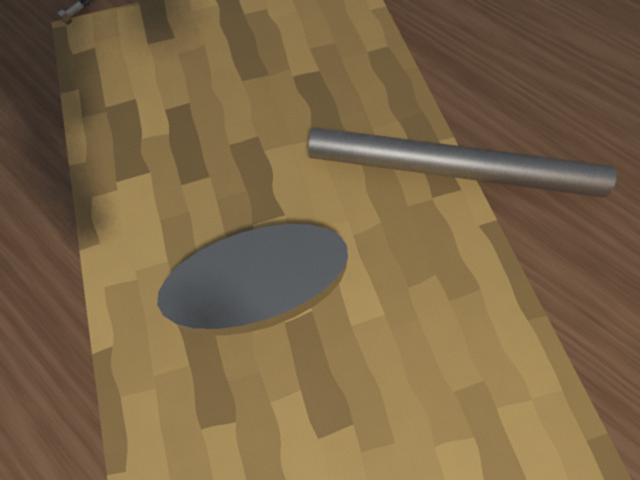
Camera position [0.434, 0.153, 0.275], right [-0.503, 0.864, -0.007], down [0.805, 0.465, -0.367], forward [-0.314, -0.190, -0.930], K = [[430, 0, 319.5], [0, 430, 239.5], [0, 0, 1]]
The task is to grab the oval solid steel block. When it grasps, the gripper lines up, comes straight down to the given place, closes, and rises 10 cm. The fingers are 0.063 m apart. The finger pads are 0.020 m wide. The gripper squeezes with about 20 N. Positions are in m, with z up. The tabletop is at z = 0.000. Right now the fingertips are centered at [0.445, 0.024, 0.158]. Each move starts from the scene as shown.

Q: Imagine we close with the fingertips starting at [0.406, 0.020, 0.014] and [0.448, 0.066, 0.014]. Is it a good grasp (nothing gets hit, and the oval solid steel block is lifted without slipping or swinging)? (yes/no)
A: no

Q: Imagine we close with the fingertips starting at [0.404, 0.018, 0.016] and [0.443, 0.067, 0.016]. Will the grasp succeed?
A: No
